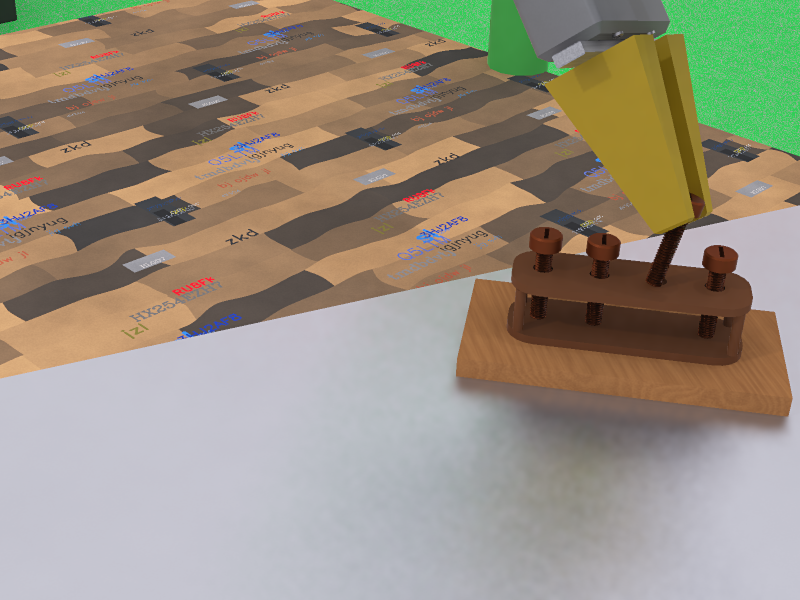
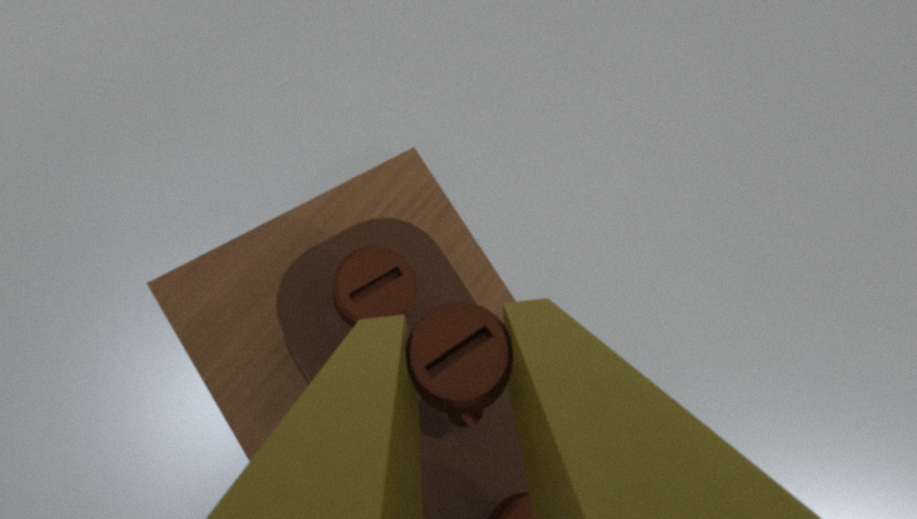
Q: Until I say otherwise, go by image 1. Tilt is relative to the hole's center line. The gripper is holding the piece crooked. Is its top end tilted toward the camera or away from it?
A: away

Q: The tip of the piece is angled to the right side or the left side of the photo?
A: It is angled to the left side.

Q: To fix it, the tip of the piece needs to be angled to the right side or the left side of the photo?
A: It needs to be angled to the right side.

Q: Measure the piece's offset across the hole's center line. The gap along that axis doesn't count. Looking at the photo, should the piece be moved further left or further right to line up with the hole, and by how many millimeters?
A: Further right, 2 mm

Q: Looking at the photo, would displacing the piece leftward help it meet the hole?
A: No

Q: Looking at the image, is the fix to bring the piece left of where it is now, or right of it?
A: The fix is to bring it right.

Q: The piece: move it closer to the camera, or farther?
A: Farther

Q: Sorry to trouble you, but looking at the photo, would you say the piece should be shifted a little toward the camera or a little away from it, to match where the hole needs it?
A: away
